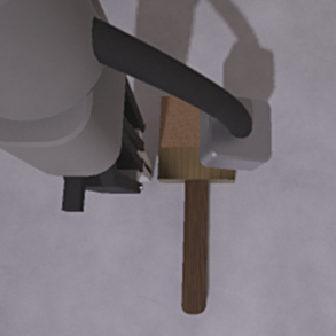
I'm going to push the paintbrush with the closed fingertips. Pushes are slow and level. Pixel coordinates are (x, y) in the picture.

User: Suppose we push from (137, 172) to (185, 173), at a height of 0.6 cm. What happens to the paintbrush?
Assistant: It slides along with almost no turn.

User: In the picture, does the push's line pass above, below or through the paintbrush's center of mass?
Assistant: Through it

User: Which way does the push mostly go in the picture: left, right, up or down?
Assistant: right
